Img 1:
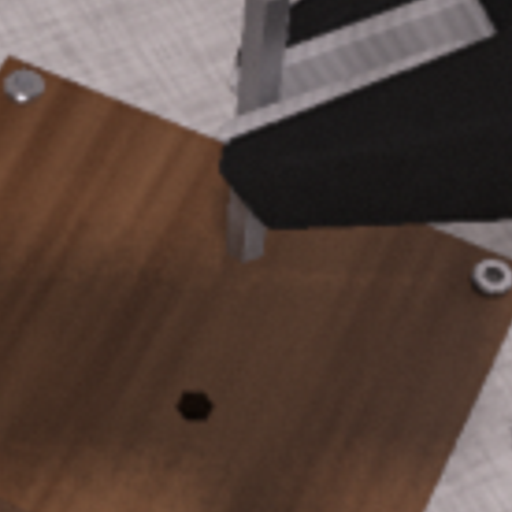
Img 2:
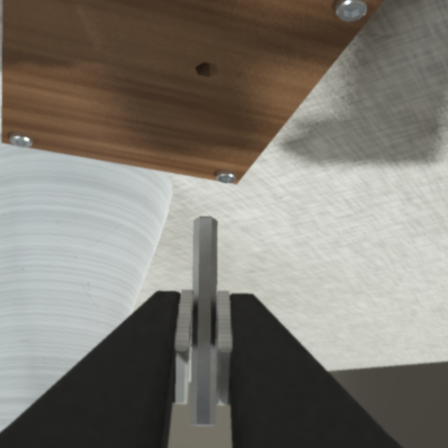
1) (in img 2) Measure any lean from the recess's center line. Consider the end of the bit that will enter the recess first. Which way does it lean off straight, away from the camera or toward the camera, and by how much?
Toward the camera, 7.0°
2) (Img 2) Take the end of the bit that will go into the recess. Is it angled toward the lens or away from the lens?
Toward the lens
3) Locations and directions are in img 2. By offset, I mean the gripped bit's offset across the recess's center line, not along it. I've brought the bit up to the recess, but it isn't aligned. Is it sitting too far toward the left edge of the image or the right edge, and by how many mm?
The right edge, 1 mm
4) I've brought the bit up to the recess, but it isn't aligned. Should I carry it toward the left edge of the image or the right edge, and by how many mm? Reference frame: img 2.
The left edge, 1 mm
